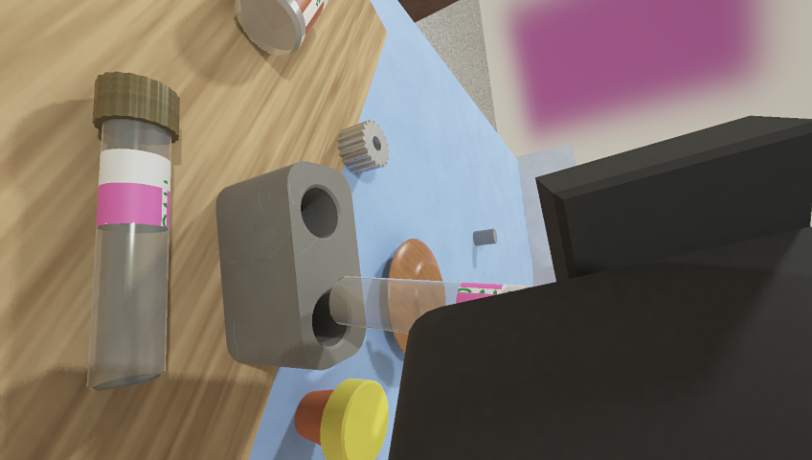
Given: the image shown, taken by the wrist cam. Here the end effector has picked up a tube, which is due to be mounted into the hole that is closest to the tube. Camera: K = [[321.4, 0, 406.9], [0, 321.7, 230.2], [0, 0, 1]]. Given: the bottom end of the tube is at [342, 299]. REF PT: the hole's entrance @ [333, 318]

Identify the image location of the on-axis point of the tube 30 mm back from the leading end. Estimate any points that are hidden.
[418, 306]
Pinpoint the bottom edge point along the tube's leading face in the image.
[340, 321]
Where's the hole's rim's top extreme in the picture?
[334, 291]
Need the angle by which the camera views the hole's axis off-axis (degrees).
48°
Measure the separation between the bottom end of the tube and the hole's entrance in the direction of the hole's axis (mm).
8.8 mm
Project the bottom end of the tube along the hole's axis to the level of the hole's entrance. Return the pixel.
[324, 300]
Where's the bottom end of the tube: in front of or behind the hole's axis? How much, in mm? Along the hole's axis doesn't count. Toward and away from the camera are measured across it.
In front, 5.2 mm
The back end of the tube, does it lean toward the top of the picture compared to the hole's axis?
No
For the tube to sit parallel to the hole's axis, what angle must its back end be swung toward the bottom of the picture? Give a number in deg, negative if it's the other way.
-6
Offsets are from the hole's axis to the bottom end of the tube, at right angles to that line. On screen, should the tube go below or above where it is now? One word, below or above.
below
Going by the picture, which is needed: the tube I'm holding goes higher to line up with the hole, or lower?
lower
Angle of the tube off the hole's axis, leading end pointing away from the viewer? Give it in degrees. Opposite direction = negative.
-5
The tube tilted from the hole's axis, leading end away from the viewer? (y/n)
No
